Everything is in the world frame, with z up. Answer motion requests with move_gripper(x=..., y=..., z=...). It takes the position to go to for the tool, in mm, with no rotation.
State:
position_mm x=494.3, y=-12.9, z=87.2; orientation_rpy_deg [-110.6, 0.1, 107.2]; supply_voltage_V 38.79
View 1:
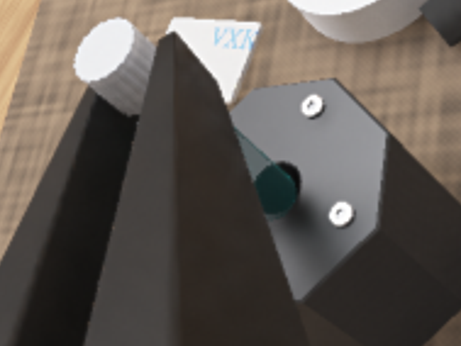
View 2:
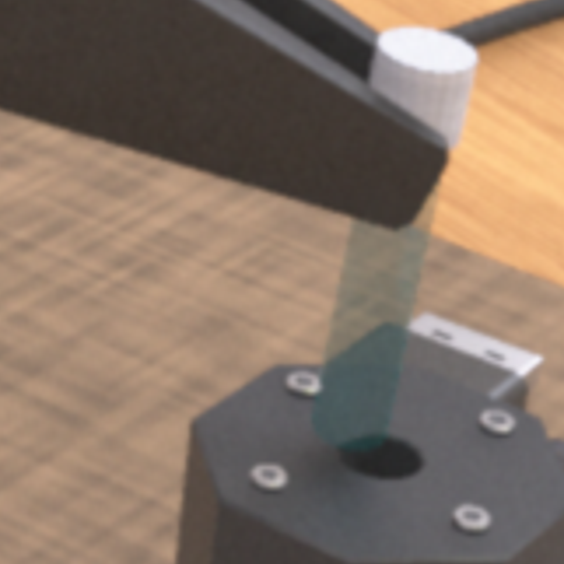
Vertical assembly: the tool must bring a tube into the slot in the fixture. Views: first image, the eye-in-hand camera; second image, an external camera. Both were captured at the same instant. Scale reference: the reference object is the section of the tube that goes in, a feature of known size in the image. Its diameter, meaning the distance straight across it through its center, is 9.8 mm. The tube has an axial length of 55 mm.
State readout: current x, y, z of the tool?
x=494.3, y=-12.9, z=87.2
